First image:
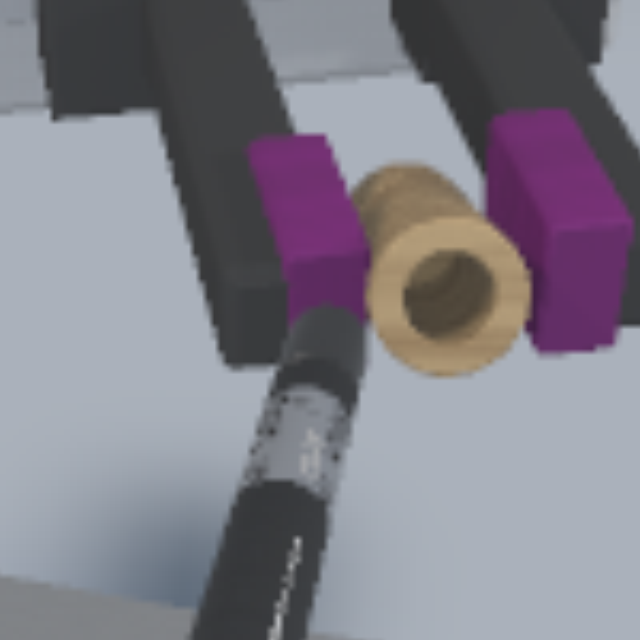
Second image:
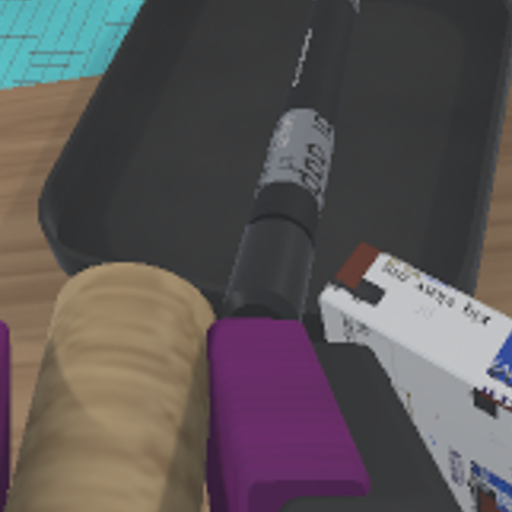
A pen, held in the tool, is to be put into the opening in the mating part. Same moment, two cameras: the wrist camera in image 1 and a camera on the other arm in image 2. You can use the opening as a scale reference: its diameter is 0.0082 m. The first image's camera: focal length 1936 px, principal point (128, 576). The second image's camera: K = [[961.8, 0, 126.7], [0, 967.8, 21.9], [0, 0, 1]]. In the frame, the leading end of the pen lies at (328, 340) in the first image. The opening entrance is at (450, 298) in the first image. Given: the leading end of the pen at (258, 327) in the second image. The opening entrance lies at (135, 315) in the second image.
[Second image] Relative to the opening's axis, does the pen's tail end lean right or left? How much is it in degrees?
right, 9°
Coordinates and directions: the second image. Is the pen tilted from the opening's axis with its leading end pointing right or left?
left
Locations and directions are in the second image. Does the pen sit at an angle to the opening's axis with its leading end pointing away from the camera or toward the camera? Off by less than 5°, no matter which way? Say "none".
toward
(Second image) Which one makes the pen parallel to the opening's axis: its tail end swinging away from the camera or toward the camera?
toward
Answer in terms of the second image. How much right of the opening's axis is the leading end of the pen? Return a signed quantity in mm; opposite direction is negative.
+11.0
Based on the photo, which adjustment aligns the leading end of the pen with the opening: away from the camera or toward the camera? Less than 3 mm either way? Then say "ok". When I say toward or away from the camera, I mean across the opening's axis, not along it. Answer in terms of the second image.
ok
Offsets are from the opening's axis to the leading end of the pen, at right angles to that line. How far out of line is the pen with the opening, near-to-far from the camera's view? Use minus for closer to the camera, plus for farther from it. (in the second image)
+2.3 mm
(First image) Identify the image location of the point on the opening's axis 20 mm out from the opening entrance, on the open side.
(475, 339)
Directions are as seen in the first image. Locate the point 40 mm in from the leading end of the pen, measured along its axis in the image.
(272, 548)
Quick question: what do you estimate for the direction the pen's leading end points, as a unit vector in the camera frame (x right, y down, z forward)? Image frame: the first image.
[0.19, -0.47, 0.86]
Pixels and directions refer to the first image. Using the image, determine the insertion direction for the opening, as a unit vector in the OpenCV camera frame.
[0.06, -0.30, 0.95]
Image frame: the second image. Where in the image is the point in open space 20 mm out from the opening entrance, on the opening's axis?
(159, 162)
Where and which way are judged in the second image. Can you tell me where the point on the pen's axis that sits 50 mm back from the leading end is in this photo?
(315, 86)
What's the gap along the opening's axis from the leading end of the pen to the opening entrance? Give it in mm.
2.3 mm
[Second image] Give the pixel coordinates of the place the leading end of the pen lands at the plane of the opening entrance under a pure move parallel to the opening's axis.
(257, 348)
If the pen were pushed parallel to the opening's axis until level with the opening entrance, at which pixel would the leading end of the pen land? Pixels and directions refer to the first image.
(327, 335)
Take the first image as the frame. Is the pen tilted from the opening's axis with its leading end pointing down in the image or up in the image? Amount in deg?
up, 11°
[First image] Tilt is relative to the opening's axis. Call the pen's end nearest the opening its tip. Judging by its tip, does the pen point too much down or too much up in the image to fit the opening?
up
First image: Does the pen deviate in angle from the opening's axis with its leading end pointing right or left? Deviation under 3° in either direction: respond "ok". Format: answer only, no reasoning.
right
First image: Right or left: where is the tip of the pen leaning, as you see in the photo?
right
